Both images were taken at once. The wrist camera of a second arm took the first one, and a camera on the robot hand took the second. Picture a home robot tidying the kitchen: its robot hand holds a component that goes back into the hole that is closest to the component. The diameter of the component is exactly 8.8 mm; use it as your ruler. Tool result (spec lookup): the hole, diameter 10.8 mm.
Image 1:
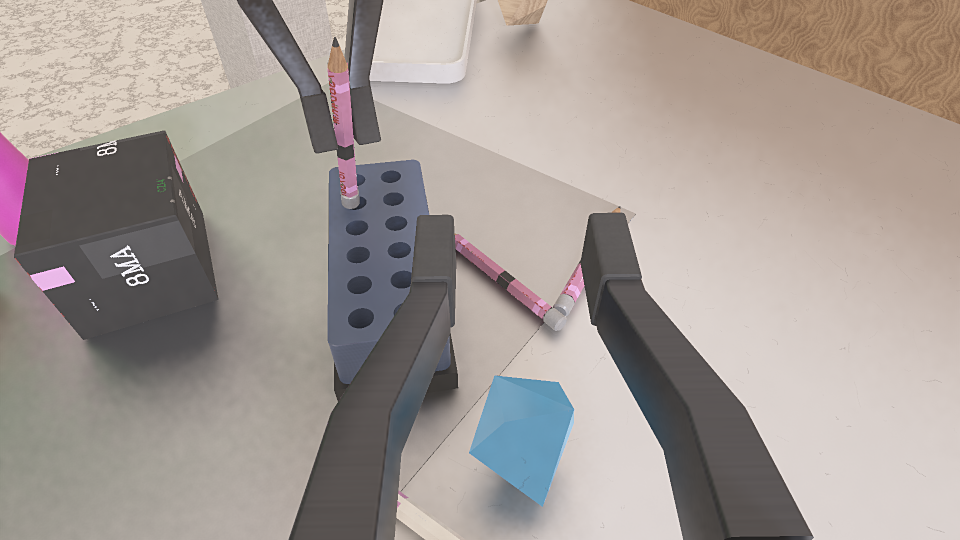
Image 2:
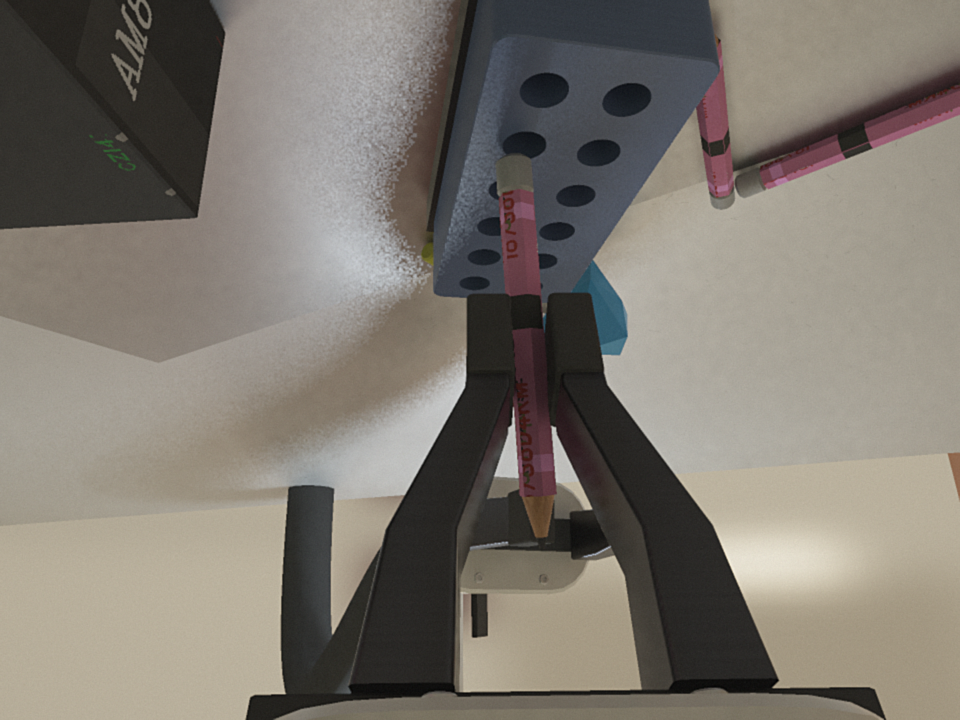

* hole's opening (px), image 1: (355, 202)
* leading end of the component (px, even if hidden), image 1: (350, 203)
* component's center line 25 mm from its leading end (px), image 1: (347, 168)
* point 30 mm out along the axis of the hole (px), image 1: (346, 153)
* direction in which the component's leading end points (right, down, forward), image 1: [-0.13, 0.54, 0.83]
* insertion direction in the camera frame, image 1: [-0.01, 0.69, 0.72]
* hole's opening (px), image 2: (524, 145)
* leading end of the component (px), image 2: (513, 159)
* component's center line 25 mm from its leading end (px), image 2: (520, 257)
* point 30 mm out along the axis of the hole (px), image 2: (528, 254)
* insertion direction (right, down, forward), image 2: [-0.01, -0.94, 0.34]
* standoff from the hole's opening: 0.23 cm
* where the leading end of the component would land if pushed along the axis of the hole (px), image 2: (512, 151)
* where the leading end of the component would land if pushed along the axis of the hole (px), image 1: (351, 206)
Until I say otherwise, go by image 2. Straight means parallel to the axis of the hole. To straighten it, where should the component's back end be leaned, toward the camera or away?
It should be leaned toward the camera.
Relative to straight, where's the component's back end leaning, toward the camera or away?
It's leaning away from the camera.
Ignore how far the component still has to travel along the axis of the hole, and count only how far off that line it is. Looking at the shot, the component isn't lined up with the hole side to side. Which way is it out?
Left
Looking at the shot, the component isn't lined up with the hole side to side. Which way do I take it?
Right
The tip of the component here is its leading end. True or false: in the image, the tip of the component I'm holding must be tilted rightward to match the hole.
True
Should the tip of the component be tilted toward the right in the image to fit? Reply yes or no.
yes
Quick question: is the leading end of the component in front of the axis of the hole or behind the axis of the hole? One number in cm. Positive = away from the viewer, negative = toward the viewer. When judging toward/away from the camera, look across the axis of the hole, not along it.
0.20
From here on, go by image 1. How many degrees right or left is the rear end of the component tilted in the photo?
3.9° right.
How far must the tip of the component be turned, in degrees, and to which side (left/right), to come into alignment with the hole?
3.9 degrees, right
